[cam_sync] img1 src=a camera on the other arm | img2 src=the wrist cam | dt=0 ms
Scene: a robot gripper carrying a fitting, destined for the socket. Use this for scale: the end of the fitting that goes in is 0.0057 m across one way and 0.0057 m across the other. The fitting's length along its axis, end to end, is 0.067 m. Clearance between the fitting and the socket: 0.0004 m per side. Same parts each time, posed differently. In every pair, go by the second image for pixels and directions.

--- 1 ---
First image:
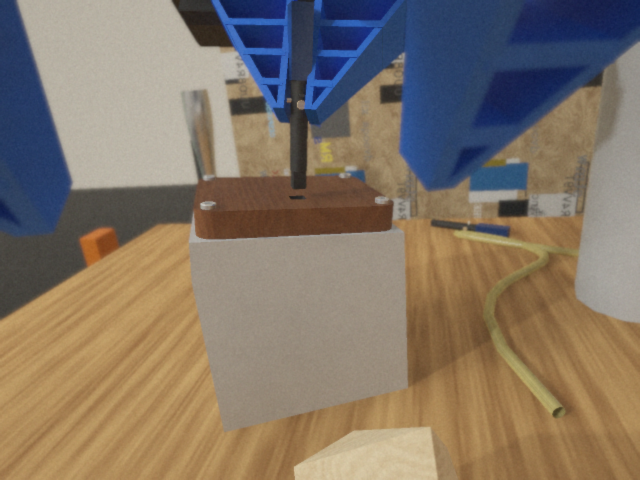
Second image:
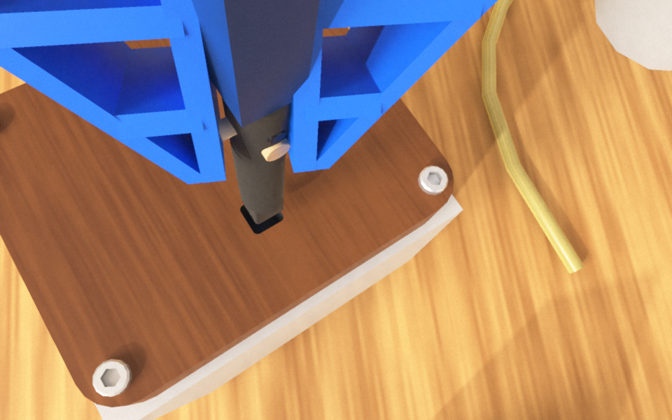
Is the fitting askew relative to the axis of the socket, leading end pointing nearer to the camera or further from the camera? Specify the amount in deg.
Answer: 0 deg
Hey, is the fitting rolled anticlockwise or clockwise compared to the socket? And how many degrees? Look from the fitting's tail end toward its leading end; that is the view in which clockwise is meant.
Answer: 0 deg
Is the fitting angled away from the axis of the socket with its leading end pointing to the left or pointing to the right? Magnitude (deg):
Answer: 0 deg
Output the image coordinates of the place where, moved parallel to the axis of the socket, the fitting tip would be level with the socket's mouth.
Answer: [263, 212]
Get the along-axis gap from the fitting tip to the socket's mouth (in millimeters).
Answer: 4.0

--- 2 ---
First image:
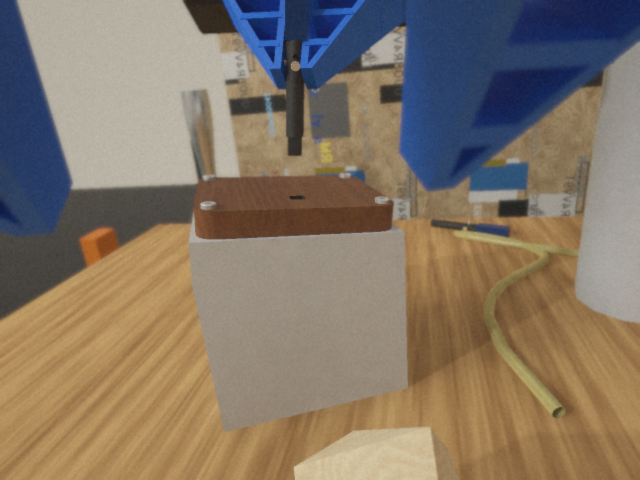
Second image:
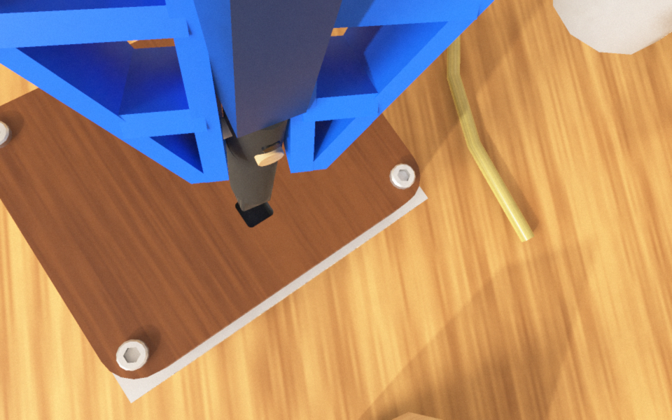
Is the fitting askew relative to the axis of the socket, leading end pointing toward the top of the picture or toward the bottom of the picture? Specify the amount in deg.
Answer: 0 deg
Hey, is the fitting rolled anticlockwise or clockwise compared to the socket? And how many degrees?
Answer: 9 deg clockwise
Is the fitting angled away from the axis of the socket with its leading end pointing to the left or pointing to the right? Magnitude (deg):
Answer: 0 deg
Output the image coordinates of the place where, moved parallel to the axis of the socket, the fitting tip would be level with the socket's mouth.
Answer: [249, 213]
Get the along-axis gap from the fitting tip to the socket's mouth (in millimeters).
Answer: 17.4

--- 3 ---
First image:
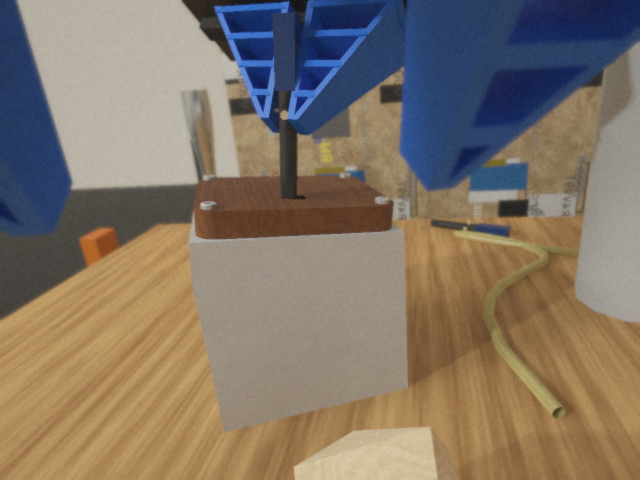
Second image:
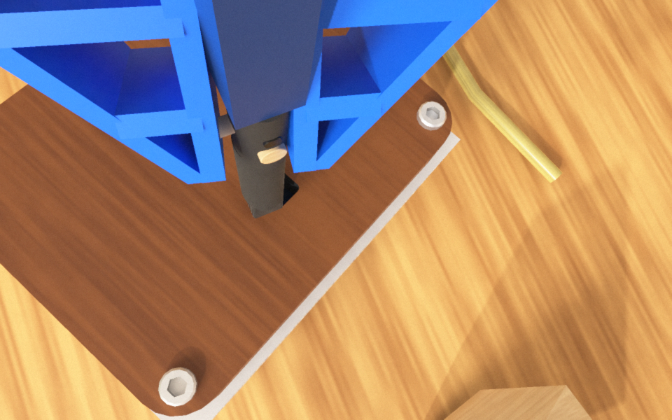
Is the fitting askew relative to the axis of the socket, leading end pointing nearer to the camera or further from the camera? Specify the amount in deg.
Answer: 1 deg further
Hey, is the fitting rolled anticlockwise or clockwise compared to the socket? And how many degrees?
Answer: 24 deg clockwise
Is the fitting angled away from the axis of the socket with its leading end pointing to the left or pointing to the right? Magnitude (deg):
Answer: 1 deg right
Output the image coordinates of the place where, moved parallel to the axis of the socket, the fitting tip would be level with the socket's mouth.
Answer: [263, 200]
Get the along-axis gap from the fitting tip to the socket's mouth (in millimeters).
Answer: 0.2

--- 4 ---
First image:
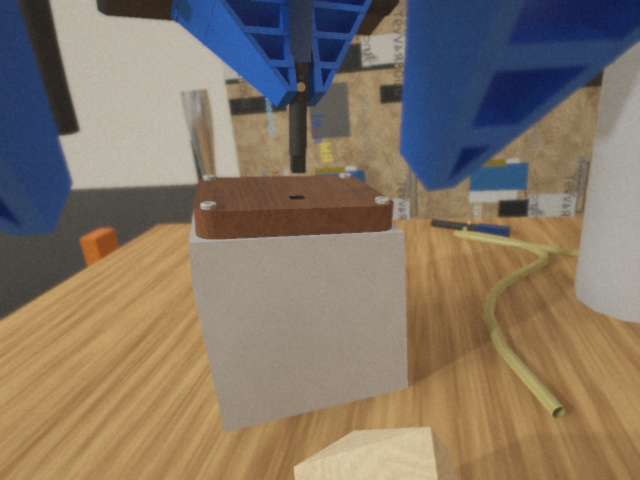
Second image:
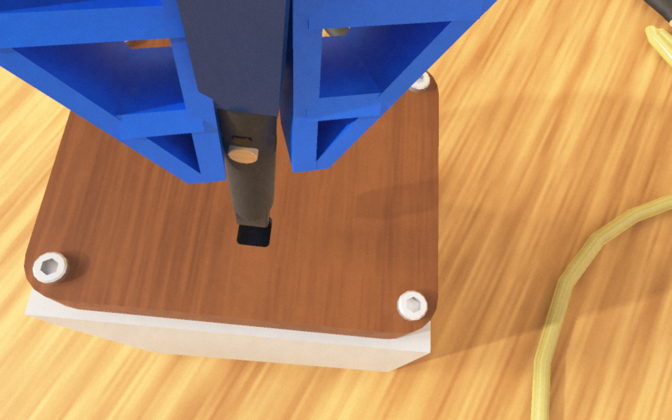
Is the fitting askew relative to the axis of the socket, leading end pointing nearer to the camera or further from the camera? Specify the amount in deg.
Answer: 0 deg
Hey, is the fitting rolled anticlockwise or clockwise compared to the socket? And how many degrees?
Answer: 0 deg
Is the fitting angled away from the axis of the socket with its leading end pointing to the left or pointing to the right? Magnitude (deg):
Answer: 0 deg
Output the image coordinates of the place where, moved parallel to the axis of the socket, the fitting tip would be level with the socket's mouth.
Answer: [254, 229]
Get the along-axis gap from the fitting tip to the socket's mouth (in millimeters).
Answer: 10.3

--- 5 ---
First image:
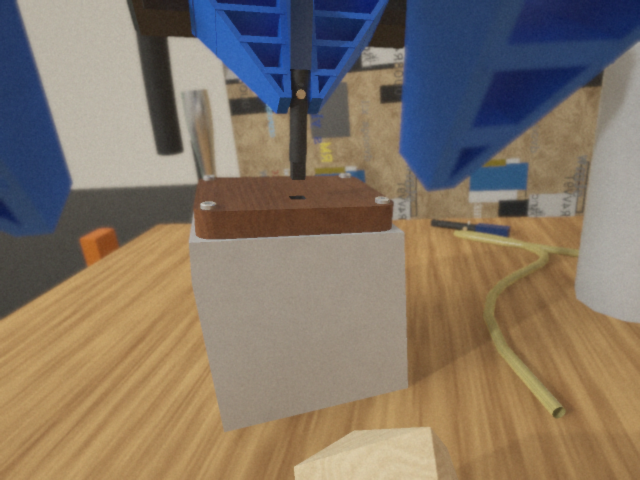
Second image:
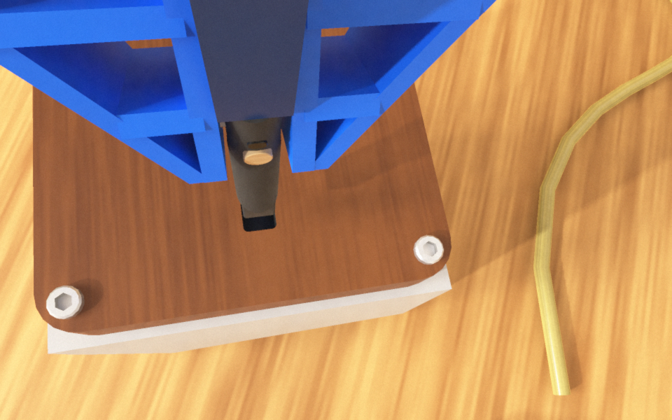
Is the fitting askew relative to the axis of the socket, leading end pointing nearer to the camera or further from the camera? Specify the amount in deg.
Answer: 0 deg
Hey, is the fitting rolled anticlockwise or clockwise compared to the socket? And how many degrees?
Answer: 0 deg
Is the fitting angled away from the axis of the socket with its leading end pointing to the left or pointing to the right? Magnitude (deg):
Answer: 0 deg
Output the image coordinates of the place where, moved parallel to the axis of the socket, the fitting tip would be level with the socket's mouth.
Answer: [258, 214]
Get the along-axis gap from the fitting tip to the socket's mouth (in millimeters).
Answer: 7.8

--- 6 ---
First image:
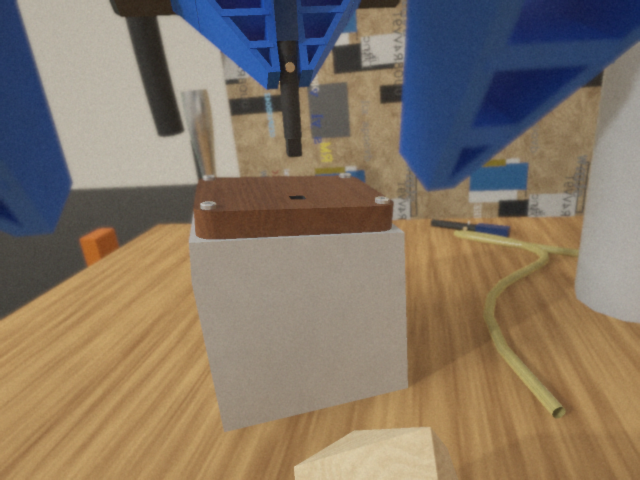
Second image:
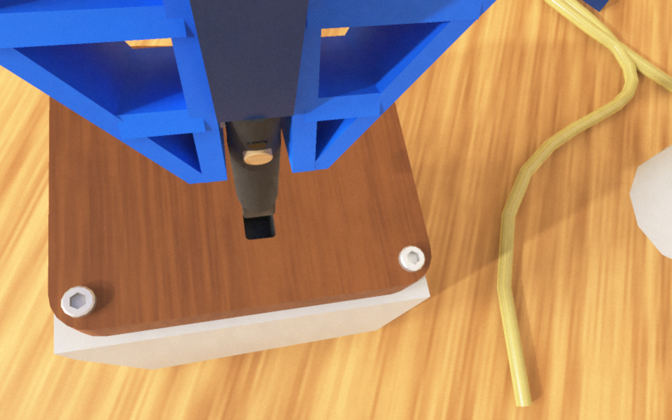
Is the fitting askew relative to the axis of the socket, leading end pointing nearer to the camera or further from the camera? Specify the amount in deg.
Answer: 5 deg further
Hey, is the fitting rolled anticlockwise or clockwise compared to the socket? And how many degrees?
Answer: 0 deg
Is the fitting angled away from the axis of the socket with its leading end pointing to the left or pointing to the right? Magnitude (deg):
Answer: 4 deg right
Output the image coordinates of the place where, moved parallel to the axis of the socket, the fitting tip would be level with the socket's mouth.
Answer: [252, 231]
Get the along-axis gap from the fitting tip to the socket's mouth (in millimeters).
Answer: 17.2
